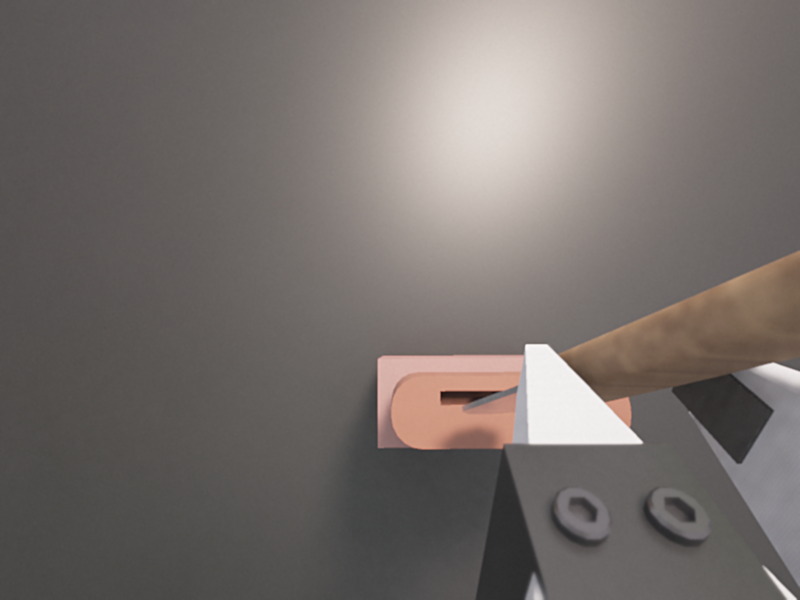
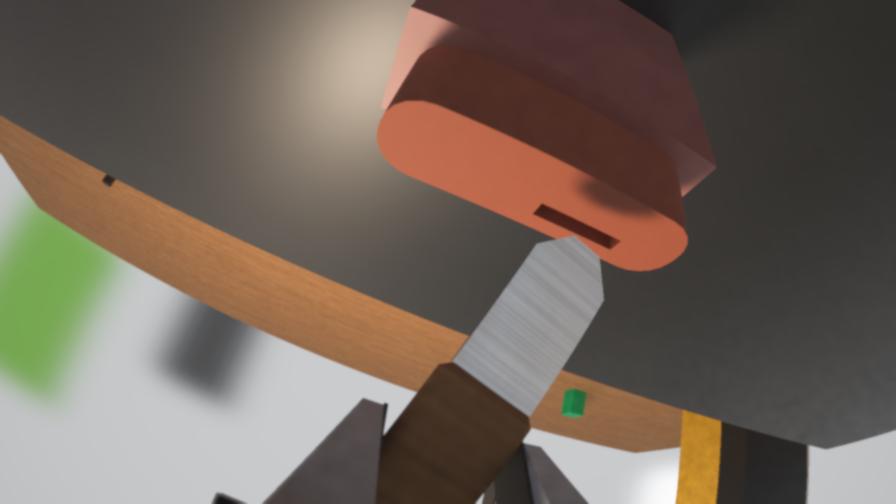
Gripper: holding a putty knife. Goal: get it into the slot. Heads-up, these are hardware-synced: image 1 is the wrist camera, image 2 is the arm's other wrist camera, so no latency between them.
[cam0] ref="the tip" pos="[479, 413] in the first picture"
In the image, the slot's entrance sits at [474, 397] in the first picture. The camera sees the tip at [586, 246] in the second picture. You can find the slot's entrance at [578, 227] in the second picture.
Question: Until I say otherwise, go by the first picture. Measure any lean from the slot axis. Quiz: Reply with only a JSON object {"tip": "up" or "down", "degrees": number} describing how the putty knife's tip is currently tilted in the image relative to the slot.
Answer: {"tip": "down", "degrees": 17}

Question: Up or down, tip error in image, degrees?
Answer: Down 17°

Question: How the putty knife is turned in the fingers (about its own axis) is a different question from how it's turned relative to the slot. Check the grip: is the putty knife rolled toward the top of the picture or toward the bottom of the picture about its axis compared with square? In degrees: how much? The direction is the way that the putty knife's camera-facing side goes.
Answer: 3 deg down

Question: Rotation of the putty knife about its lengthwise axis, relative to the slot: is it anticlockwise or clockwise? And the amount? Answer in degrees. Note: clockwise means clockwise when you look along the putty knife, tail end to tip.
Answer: 0 deg

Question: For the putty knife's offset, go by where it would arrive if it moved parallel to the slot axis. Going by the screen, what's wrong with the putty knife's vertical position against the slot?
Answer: It's low

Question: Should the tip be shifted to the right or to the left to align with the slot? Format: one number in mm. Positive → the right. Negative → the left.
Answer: 0.3

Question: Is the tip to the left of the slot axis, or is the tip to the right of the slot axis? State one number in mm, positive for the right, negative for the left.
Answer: -0.3

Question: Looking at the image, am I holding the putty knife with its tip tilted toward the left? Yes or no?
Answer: Yes

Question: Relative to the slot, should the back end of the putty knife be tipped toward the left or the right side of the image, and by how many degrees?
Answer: Toward the left side, 18 degrees
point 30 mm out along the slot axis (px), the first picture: [498, 411]
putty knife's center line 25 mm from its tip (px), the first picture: [525, 398]
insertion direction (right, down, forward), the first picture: [-0.02, 0.13, 0.99]
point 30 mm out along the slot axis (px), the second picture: [567, 336]
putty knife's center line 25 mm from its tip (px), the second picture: [530, 333]
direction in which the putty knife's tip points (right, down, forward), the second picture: [0.59, -0.75, 0.28]
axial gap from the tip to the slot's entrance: 8.2 mm
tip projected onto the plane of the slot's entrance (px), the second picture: [587, 220]
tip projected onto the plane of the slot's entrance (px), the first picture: [474, 409]
